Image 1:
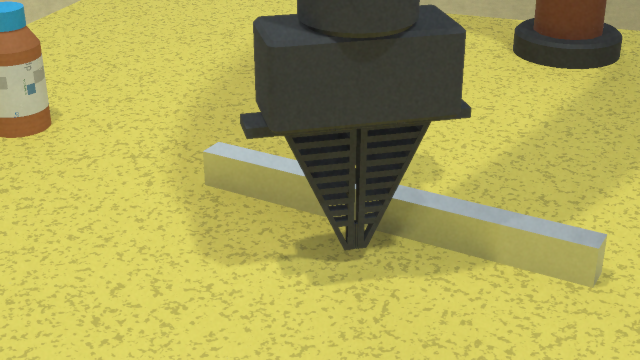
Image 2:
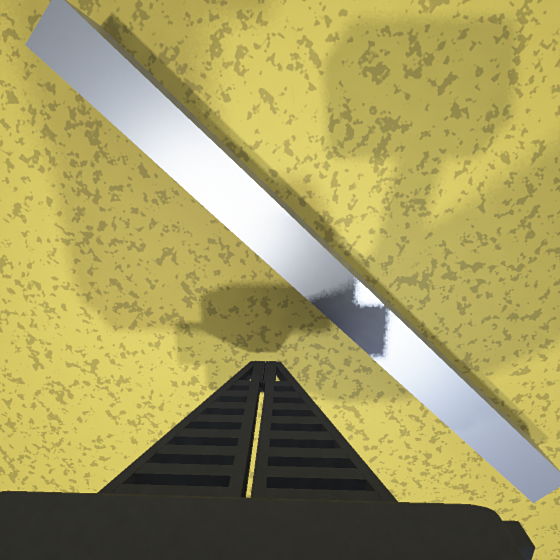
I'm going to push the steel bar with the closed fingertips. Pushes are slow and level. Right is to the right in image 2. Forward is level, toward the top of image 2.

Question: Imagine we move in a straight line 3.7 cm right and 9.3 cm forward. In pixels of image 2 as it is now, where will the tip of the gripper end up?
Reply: (376, 115)

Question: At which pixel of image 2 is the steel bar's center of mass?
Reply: (339, 289)

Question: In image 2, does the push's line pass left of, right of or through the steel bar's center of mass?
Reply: Left of it

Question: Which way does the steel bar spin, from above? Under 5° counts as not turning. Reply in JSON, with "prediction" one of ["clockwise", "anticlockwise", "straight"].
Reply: {"prediction": "clockwise"}
